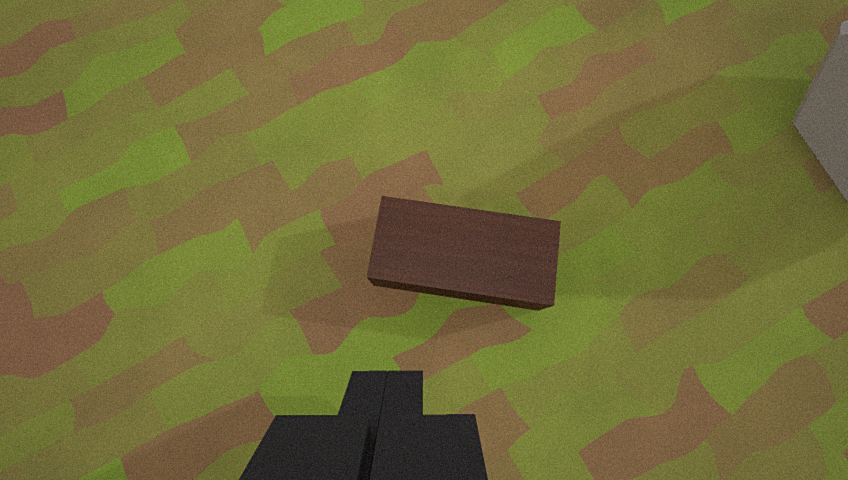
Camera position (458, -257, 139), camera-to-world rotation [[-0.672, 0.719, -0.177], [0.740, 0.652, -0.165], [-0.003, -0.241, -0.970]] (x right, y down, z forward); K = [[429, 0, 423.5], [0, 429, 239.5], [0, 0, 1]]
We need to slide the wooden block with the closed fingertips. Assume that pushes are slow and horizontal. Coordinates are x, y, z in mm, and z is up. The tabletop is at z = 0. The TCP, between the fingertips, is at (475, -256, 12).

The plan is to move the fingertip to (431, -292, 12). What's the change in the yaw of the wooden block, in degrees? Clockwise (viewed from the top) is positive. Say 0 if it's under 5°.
53

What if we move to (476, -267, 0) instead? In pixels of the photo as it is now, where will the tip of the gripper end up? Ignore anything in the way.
(362, 368)
